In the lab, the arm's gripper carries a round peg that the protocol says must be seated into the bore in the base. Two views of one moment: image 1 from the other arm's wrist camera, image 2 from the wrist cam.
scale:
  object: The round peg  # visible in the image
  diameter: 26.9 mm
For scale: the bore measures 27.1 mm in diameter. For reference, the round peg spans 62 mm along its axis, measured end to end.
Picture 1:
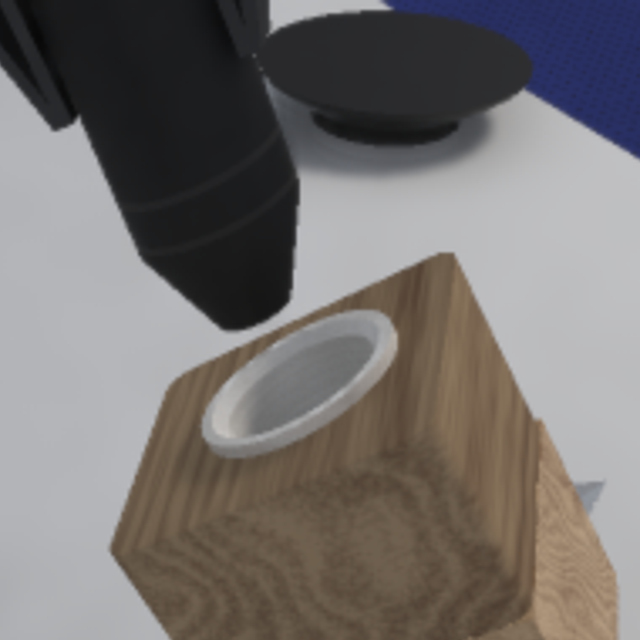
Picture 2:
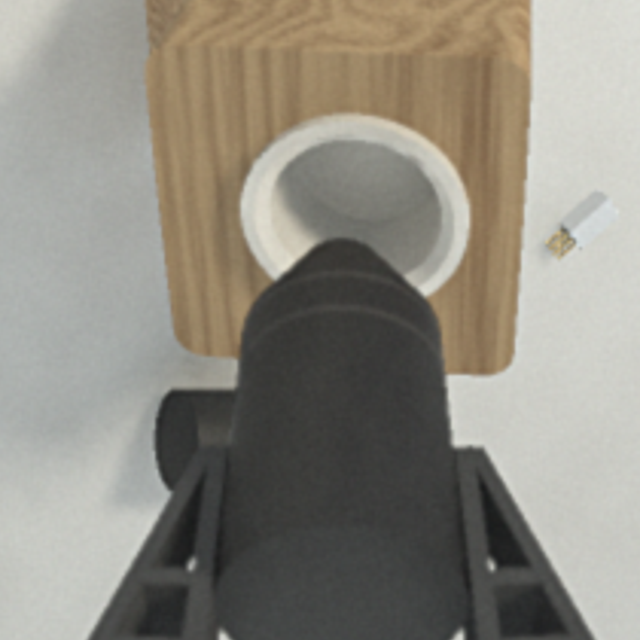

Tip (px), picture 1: x=254, y=309
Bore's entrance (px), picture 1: x=293, y=377
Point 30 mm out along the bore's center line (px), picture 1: x=204, y=221
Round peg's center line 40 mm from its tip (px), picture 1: x=158, y=68
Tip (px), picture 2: x=341, y=273
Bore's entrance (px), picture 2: x=353, y=222
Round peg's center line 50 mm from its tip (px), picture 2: x=341, y=529
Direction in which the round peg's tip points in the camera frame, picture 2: [0.00, -0.42, 0.91]
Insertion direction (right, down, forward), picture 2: [0.14, -0.42, 0.90]
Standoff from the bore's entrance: 13.5 mm
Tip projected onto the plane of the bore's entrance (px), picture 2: x=353, y=222
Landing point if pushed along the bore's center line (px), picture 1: x=293, y=377
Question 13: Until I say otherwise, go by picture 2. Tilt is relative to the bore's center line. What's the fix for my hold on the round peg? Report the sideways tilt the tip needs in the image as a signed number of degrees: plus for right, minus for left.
8°
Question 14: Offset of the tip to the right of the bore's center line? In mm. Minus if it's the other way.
0.0
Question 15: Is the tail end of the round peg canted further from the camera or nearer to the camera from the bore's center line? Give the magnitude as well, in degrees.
Nearer, 2°
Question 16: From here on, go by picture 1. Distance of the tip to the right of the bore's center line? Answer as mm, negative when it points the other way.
-0.1
